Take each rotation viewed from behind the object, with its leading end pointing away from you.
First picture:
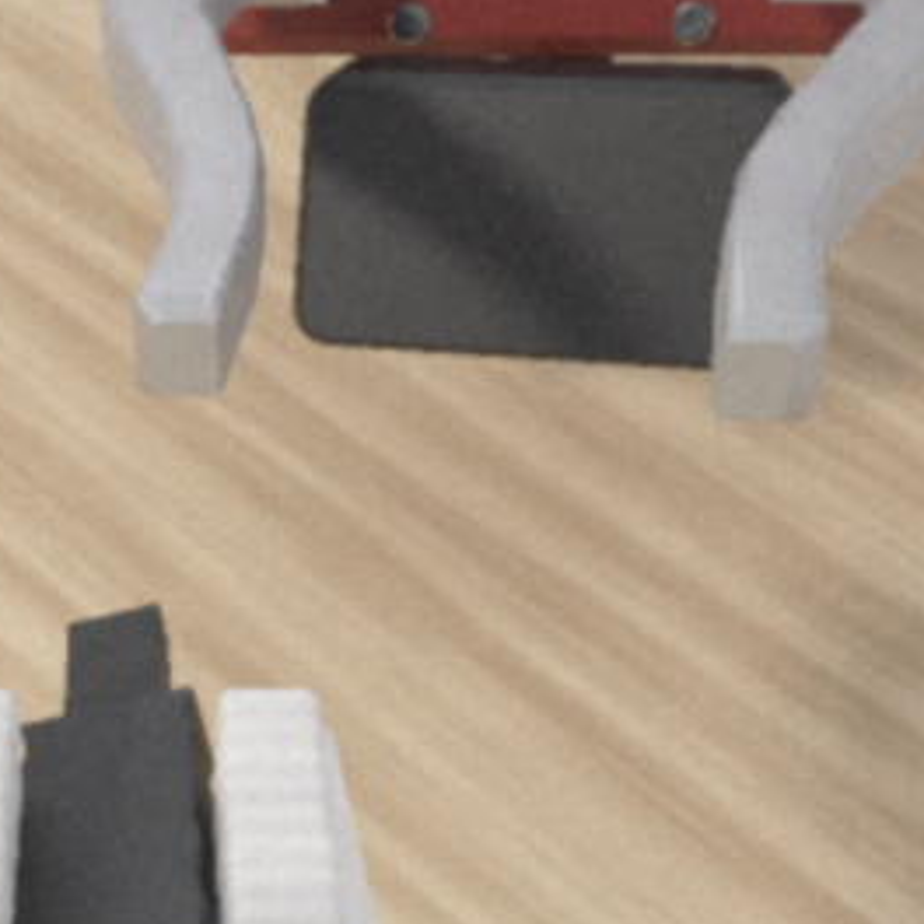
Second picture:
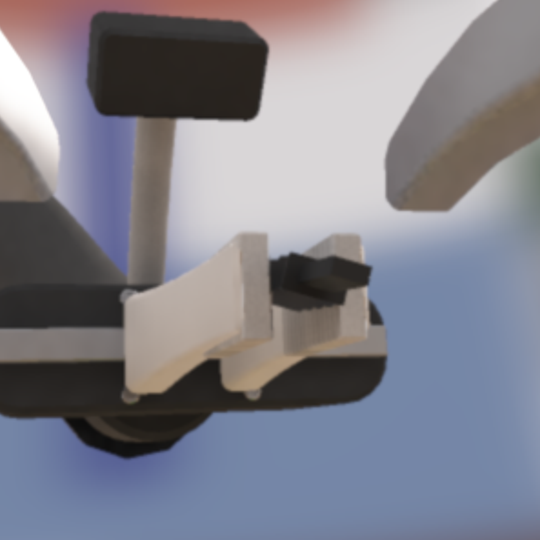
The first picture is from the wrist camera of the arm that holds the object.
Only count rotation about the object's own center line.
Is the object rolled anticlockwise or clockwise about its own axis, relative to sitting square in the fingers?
Anticlockwise
